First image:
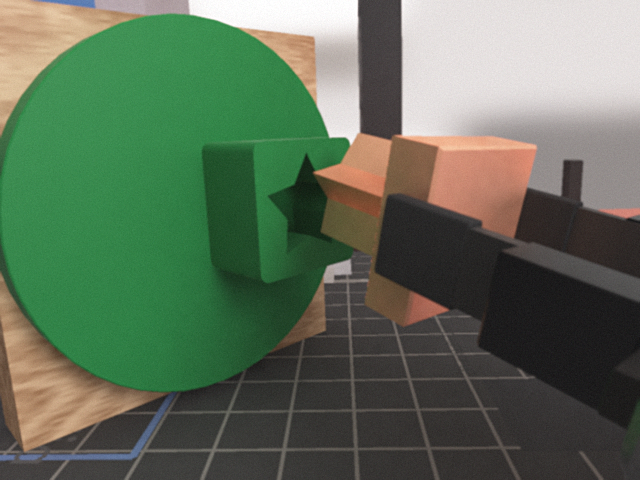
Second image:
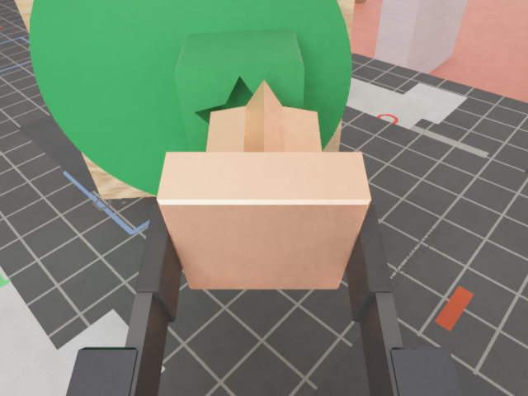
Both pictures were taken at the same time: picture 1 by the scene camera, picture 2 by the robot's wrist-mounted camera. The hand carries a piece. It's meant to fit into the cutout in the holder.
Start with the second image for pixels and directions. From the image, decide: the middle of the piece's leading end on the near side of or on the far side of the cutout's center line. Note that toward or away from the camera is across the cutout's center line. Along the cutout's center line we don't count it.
Near side
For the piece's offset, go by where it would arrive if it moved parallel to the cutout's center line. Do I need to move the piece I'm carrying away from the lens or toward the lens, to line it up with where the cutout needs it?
I need to move it away from the lens.
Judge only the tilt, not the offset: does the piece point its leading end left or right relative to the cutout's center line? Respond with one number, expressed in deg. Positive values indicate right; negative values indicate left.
2
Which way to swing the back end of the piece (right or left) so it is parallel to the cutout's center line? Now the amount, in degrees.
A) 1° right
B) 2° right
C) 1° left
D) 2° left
B
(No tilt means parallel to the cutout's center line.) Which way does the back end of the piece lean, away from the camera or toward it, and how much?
Away from the camera, 11 degrees.
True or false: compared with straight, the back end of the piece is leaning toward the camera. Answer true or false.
false
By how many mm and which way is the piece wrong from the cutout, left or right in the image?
9 mm right
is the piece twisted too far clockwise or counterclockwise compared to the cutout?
clockwise
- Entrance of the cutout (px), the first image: [308, 206]
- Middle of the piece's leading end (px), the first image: [348, 186]
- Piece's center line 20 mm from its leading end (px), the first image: [383, 199]
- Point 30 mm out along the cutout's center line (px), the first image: [361, 212]
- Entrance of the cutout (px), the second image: [243, 123]
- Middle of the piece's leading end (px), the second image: [264, 123]
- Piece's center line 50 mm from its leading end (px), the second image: [264, 224]
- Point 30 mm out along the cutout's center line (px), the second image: [243, 162]
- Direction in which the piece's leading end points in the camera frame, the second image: [0.00, -0.80, 0.60]
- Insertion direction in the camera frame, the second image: [-0.04, -0.67, 0.74]
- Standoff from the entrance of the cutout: 15 mm
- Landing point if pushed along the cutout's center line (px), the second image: [262, 105]
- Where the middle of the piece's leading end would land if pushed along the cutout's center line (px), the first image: [323, 184]
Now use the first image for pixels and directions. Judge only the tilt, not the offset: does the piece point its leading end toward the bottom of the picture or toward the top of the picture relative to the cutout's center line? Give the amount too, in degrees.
Up, 11°
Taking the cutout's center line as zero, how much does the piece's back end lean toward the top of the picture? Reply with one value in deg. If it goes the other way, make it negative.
-11
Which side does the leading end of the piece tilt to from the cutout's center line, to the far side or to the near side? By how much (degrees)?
Far side, 1°
